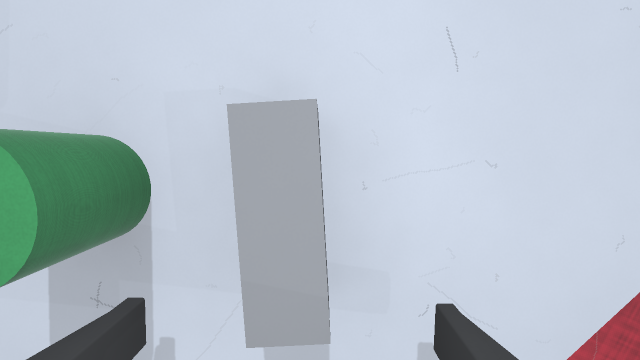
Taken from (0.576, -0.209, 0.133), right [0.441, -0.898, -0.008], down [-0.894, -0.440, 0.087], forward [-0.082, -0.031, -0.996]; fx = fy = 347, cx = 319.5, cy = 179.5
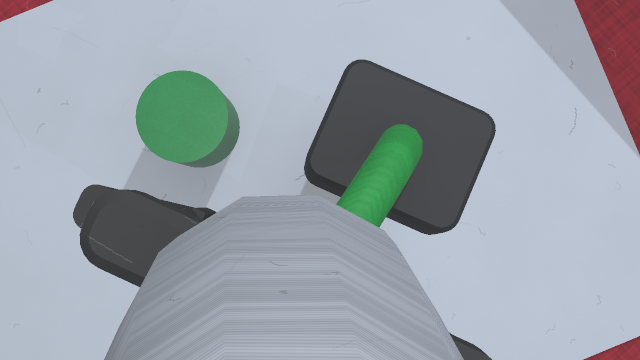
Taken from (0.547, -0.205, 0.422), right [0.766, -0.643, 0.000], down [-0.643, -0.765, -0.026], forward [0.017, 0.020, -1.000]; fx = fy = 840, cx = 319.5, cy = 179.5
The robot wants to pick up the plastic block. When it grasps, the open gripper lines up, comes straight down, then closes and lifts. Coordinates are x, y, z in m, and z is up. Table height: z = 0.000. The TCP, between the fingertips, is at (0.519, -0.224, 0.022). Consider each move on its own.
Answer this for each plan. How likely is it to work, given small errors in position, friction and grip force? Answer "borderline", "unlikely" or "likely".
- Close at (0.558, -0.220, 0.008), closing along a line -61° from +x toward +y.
likely
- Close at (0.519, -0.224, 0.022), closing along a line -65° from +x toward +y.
likely
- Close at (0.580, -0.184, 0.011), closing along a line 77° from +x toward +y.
unlikely
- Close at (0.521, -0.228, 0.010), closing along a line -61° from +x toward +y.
likely
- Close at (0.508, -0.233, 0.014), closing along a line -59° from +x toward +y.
unlikely
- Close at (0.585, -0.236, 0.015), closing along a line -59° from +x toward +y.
unlikely
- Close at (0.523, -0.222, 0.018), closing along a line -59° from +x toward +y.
likely
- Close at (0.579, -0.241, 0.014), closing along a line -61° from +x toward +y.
unlikely
